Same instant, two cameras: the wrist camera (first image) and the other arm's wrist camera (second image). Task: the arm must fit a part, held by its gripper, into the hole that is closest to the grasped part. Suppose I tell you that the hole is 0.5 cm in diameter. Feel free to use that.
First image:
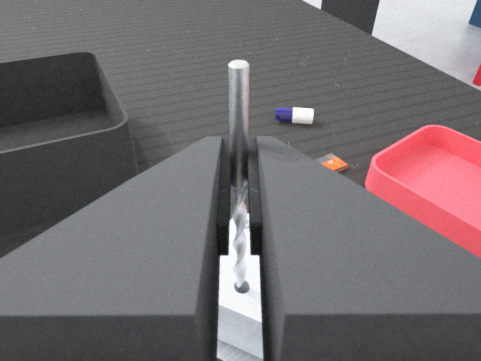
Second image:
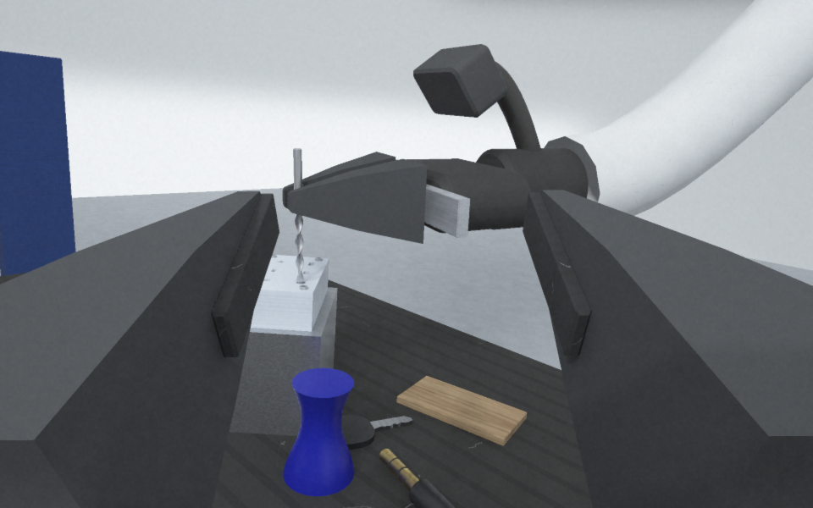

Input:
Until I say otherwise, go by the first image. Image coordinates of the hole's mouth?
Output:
(242, 286)
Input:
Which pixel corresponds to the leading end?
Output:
(239, 282)
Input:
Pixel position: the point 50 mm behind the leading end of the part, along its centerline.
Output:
(239, 139)
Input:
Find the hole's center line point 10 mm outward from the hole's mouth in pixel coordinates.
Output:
(242, 265)
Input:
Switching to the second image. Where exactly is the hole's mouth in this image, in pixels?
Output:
(300, 282)
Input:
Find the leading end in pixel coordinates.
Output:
(300, 280)
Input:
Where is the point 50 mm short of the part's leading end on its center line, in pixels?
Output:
(298, 184)
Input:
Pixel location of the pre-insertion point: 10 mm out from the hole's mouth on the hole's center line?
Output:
(301, 263)
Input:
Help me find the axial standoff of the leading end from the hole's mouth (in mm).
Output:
1.3 mm
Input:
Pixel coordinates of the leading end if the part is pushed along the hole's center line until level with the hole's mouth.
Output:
(300, 282)
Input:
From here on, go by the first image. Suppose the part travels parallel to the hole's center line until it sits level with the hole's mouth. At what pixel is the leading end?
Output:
(239, 284)
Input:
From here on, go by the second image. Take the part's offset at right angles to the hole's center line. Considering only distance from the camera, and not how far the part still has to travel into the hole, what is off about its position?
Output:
It is too close to the camera
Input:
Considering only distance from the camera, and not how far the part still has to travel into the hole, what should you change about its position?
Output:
Move it farther from the camera
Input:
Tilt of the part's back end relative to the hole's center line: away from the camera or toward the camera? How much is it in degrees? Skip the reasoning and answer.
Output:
Toward, 2°
